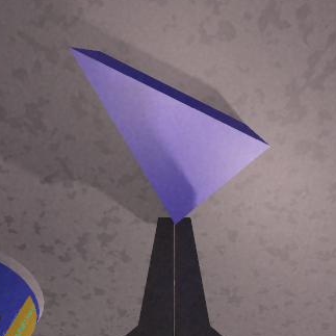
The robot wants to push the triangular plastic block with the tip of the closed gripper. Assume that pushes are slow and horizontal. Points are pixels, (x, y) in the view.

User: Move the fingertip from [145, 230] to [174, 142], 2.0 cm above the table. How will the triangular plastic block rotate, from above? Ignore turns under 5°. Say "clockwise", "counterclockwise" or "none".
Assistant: counterclockwise
